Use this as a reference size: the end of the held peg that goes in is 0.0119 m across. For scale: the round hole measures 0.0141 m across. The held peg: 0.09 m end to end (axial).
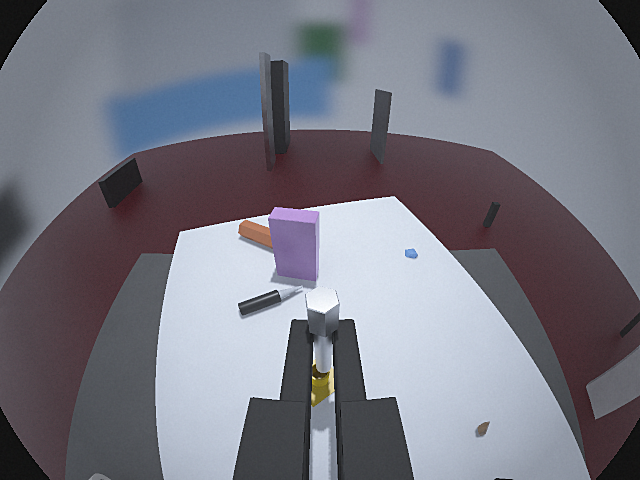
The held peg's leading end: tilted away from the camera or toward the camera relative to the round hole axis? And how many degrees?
4° toward
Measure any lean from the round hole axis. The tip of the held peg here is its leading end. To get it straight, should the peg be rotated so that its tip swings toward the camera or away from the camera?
Away from the camera
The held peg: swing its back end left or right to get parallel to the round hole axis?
Right
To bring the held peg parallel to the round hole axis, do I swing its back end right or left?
Right
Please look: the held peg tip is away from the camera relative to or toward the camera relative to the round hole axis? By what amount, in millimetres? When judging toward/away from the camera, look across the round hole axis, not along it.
0.3 mm away
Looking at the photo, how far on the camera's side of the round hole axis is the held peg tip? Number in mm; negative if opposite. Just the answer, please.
-0.3
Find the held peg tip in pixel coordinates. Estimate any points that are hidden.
[323, 366]
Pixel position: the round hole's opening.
[319, 370]
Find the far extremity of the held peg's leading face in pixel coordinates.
[323, 361]
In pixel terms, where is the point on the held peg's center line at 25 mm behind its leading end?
[323, 354]
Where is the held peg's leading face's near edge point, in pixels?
[323, 372]
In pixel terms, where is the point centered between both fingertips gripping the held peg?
[322, 330]
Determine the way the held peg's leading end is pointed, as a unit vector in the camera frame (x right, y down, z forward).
[0.01, 0.81, 0.58]
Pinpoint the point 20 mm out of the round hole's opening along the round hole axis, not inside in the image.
[319, 364]
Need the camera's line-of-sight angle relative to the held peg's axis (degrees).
22
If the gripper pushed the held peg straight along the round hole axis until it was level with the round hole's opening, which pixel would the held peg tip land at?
[323, 370]
